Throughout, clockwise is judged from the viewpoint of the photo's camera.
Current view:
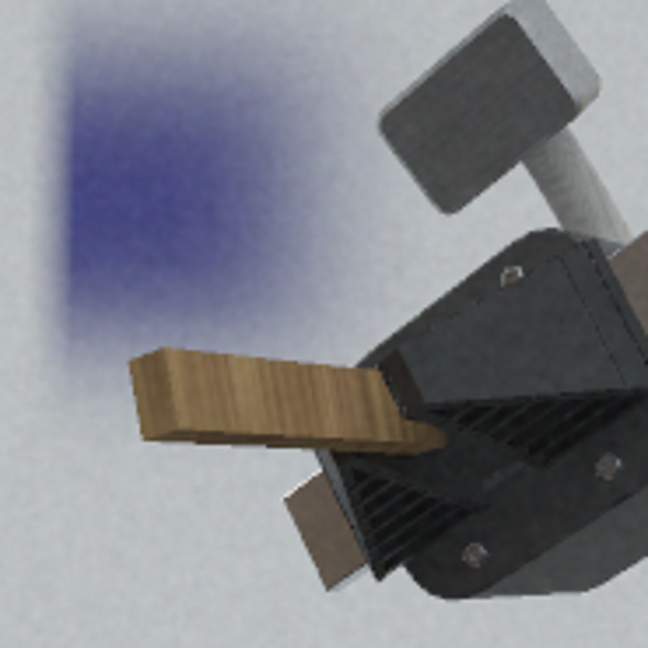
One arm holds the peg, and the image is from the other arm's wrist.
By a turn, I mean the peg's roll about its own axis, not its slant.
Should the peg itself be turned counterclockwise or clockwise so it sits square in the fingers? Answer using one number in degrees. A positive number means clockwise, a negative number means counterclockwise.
-18

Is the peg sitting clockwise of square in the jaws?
Yes

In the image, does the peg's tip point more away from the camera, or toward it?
Toward
